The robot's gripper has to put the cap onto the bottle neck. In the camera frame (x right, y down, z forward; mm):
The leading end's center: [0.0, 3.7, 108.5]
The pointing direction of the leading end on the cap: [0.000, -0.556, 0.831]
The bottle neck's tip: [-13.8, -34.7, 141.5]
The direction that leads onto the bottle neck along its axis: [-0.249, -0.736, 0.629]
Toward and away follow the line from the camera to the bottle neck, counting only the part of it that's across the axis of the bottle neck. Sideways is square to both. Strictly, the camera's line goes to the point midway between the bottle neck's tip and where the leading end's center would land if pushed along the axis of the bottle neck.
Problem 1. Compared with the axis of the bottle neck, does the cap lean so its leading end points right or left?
Right
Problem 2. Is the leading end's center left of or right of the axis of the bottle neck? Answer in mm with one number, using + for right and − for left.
+0.7
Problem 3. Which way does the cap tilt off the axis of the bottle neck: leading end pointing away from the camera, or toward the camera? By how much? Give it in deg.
Away, 18°
